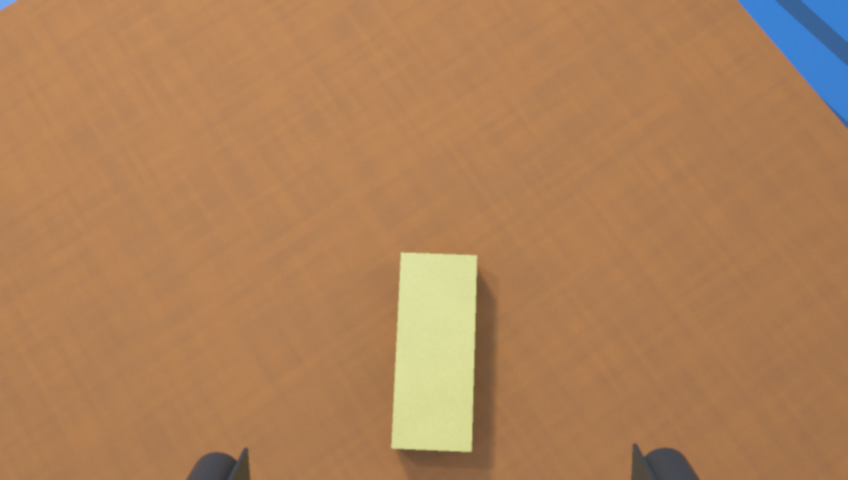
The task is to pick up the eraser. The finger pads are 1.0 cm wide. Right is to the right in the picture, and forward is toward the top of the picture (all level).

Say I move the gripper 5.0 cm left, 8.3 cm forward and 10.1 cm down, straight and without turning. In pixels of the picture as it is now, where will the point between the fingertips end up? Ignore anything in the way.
(291, 192)

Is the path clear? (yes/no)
no
